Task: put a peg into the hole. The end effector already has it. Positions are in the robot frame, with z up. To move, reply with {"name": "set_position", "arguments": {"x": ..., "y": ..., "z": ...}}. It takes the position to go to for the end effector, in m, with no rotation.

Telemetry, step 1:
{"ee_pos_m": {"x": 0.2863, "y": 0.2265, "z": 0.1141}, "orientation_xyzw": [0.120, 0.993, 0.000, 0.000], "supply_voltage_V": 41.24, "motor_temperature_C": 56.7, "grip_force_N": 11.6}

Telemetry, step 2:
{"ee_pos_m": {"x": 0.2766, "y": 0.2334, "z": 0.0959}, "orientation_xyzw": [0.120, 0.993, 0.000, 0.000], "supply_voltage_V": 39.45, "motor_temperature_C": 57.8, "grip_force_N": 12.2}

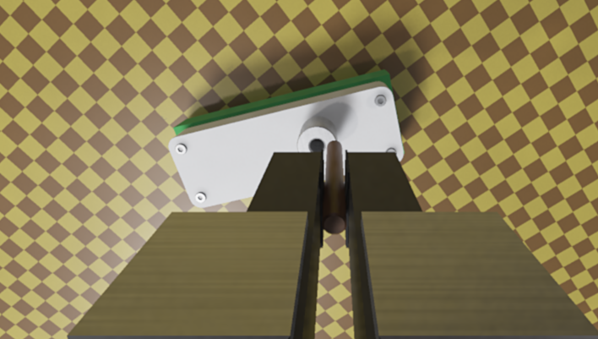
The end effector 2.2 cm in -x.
{"name": "set_position", "arguments": {"x": 0.2546, "y": 0.2334, "z": 0.0959}}
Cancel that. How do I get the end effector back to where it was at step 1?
{"name": "set_position", "arguments": {"x": 0.2863, "y": 0.2265, "z": 0.1141}}
